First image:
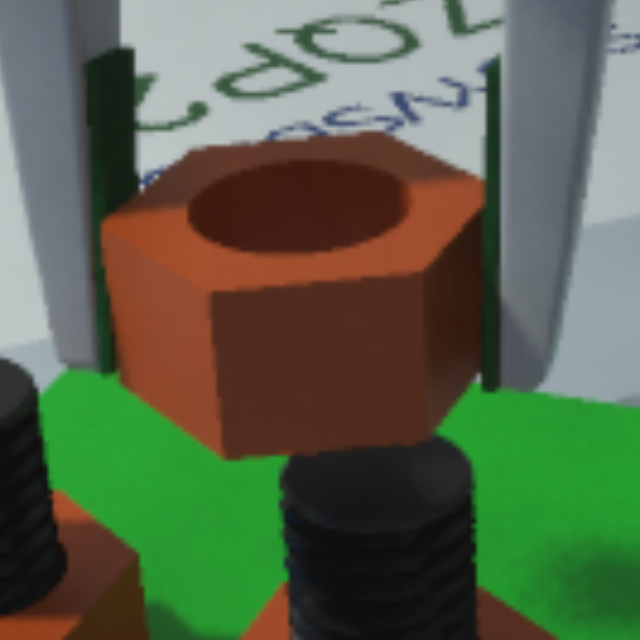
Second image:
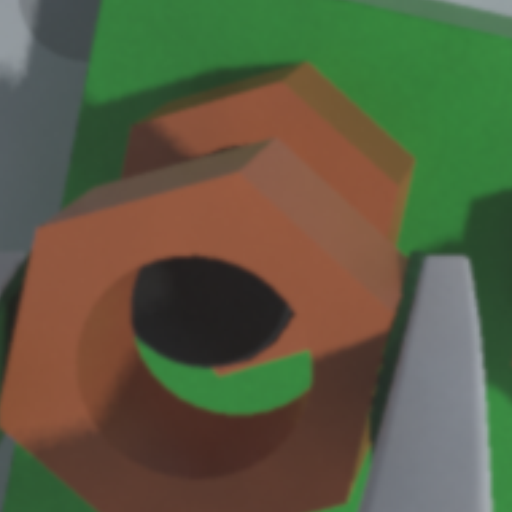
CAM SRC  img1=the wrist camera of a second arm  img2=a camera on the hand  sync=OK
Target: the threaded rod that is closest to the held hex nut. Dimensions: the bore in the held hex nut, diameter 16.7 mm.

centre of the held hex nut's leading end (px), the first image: (310, 368)
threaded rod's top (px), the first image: (375, 469)
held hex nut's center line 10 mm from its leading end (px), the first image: (302, 250)
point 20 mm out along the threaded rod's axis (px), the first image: (364, 236)
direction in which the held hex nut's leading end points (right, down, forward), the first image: [0.07, 0.85, 0.52]
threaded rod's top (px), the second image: (203, 283)
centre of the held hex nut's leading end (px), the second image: (236, 313)
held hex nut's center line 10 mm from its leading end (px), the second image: (206, 352)
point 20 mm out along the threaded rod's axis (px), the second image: (137, 357)
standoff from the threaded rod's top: 8.8 mm
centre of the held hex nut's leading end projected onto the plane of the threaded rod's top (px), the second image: (259, 283)
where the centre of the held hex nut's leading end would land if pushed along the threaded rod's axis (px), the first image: (317, 466)
